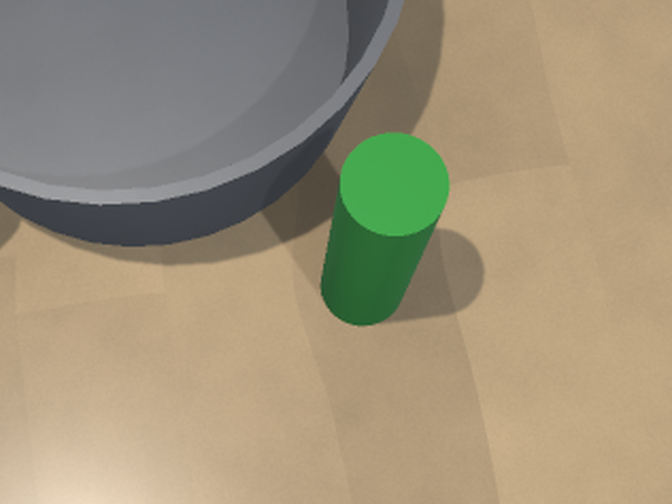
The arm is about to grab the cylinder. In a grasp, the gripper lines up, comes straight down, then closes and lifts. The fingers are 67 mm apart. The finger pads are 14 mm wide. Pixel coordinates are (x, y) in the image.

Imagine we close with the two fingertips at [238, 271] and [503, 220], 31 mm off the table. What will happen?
It's held firmly, and lifts cleanly.
